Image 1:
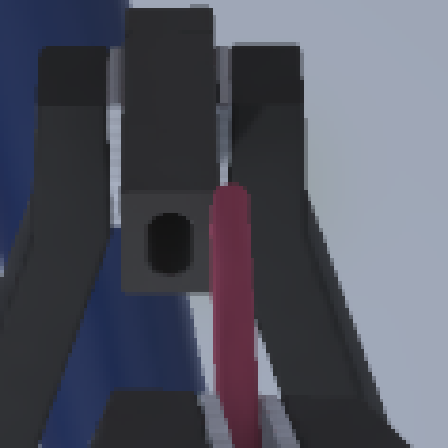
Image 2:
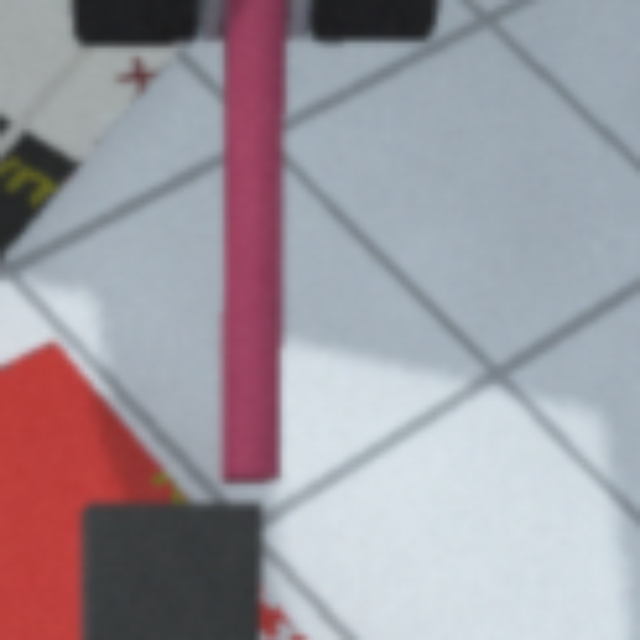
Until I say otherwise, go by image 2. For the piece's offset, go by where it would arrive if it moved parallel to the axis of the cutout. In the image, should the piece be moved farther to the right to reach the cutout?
No
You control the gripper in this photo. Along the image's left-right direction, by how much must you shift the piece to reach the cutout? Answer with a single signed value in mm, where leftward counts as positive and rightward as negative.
+5.4 mm
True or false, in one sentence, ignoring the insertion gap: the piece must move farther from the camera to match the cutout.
False, it must not move farther from the camera.
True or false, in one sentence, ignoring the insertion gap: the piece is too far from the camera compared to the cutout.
True, it is too far from the camera.
